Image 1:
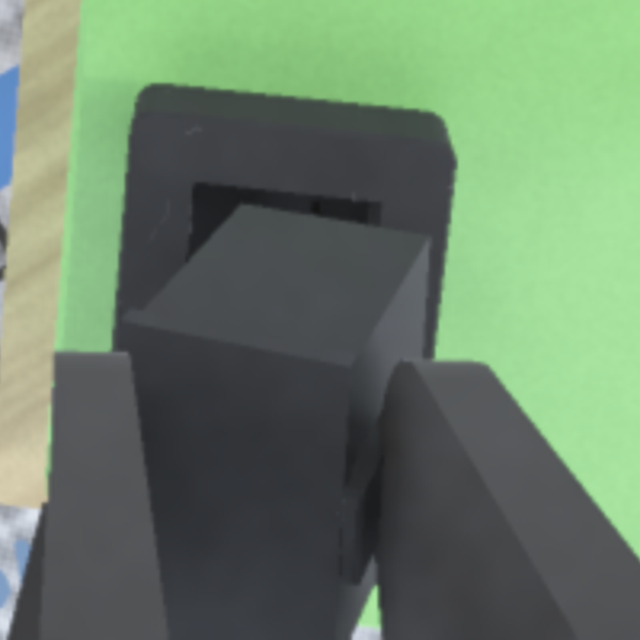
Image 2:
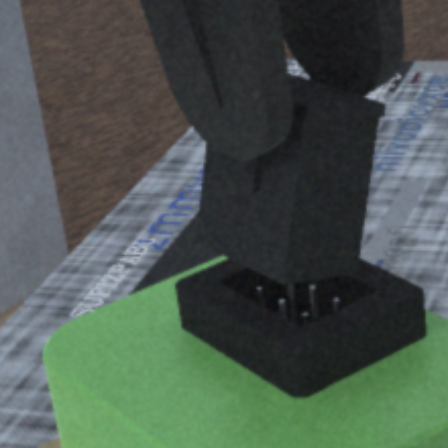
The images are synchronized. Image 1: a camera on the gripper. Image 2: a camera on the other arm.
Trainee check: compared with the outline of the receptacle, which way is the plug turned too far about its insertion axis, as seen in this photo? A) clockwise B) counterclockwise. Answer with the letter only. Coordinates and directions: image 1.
B

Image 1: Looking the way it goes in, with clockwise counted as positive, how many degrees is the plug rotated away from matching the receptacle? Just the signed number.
-3

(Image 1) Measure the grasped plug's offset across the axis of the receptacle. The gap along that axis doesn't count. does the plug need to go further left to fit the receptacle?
yes

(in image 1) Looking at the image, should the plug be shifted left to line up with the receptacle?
Yes

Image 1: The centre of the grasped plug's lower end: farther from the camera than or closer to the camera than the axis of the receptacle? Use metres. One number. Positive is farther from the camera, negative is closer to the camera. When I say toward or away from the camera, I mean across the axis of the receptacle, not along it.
0.000

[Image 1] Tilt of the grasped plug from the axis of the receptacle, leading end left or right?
Right

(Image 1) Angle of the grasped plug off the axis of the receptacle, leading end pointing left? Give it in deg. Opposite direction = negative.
-16

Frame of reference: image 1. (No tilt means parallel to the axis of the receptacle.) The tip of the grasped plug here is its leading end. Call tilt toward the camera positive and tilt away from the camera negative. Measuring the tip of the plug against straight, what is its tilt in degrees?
-2°

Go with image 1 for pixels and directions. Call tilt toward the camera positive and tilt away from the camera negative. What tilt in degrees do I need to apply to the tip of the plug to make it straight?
+2°
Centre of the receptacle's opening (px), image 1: (274, 317)
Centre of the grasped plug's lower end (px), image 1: (327, 348)
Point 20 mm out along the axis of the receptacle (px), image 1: (276, 438)
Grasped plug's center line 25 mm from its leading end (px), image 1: (230, 501)
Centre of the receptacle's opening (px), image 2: (296, 285)
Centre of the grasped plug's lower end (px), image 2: (275, 258)
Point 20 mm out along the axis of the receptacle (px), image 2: (282, 167)
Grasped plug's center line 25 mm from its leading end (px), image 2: (295, 96)
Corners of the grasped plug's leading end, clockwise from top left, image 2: (195, 243), (268, 235), (357, 274), (283, 285)
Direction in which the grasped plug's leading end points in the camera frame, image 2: [-0.12, 0.95, 0.28]
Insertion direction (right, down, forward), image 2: [0.10, 0.89, 0.44]
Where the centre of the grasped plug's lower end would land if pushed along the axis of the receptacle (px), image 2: (279, 296)
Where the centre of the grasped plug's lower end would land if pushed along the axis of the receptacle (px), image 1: (325, 312)

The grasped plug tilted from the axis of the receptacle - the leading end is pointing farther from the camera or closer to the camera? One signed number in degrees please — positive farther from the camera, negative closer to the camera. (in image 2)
-10
